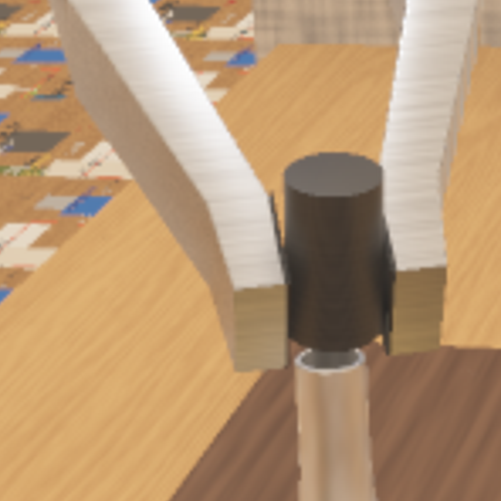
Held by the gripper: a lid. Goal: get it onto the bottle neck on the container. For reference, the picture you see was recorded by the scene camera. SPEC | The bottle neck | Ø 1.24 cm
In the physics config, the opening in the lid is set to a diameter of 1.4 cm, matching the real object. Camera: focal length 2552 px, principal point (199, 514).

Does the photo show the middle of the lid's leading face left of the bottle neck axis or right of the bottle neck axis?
Right
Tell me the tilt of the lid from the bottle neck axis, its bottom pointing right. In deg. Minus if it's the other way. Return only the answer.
-3
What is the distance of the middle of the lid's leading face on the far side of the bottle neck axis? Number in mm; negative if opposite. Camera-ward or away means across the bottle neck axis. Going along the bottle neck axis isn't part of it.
1.6
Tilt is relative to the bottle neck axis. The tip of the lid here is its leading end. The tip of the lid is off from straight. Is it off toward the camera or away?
away
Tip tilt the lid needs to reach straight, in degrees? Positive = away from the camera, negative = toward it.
-8°
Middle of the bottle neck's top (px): (330, 358)
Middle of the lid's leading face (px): (333, 328)
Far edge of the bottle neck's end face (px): (329, 345)
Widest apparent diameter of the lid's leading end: 97 px
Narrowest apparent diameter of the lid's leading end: 48 px
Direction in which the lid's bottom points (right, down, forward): [0.03, 0.83, 0.55]
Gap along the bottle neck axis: 4.8 mm
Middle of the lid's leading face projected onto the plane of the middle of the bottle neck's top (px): (335, 354)
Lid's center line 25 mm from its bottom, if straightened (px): (326, 189)
